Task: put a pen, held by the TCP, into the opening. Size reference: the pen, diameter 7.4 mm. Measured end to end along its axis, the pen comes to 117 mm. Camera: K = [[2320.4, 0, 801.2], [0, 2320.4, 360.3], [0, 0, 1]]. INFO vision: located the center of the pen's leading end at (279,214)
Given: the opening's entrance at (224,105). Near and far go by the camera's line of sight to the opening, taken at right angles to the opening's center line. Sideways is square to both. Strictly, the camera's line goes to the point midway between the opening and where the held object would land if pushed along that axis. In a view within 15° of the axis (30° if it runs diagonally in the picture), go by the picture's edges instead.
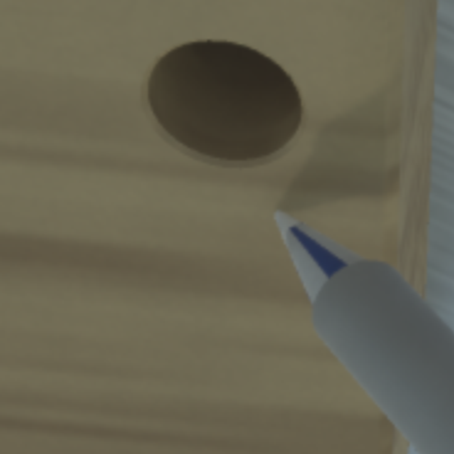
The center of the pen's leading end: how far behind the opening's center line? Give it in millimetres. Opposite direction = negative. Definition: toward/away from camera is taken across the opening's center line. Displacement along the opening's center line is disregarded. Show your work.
Leading end at (279,214), opening at (224,105)
Gap along the axis ≈ 0.4 mm
Pushed straight in, it lands at (279,211)
Its miss has a component of 88.3 px away from the viewer
Scale that way ≈ 9.89 px/mm
Offset = 88.3 / 9.89 = 8.9 mm
So: 8.9
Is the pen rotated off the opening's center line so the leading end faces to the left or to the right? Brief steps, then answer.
Leading end at (279,214)
20 mm back along its center line: (394,343)
If it were straight, that would be at (233,399)
The difference has a component of 139.8 px to the right
At about 14.29 px/mm, that's 139.8 / 14.29 = 9.8 mm
Its rear end leans asin(9.8 / 20) = 29° that way, so its leading end points to the left
So: left
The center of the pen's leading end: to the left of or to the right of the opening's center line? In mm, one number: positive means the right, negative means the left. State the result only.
5.9
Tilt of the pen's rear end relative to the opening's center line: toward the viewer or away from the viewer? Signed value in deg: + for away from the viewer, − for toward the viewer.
-20
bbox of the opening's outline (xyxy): [146, 43, 300, 163]
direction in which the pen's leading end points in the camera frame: [-0.56, -0.50, 0.66]
